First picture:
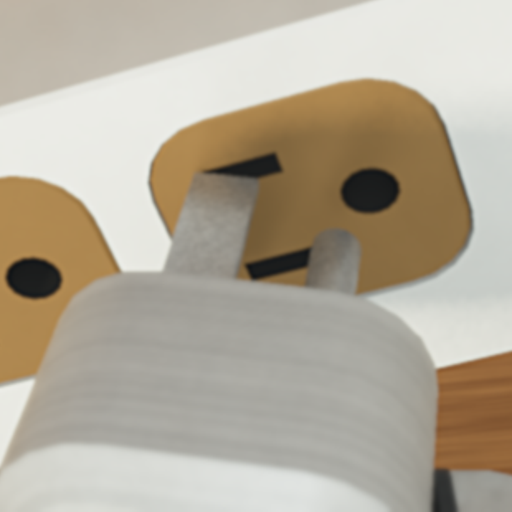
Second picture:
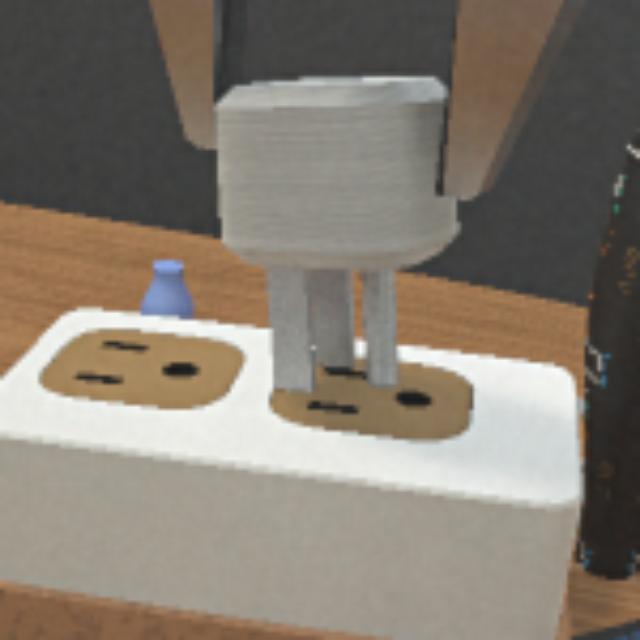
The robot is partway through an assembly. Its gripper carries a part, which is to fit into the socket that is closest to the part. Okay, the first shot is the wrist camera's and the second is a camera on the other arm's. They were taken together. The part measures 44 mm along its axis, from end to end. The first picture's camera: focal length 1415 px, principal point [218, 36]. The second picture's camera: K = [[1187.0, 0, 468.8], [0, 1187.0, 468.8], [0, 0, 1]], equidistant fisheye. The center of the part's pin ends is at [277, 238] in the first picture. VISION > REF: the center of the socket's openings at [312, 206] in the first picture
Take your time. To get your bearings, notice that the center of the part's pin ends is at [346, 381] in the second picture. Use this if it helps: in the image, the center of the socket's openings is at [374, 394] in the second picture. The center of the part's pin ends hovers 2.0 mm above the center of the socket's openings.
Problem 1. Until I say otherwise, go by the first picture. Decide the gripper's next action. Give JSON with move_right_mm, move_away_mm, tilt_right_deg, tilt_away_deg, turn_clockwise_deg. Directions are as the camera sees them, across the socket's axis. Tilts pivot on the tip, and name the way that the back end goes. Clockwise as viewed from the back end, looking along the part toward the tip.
{"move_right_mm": 3.7, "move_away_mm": -2.1, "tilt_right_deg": 10, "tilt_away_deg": 5, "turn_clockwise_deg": -19}
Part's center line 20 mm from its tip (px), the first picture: [246, 378]
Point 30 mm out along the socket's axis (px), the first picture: [334, 447]
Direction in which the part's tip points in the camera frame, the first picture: [0.17, -0.48, 0.86]
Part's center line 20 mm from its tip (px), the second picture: [340, 248]
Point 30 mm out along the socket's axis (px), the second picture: [392, 200]
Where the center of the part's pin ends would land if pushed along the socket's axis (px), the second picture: [346, 393]
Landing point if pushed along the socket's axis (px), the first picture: [276, 224]

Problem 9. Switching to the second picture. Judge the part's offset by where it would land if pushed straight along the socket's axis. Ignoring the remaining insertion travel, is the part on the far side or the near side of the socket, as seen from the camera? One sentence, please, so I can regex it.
It is on the near side.

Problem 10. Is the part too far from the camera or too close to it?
Too close to the camera, by 0.8 mm.
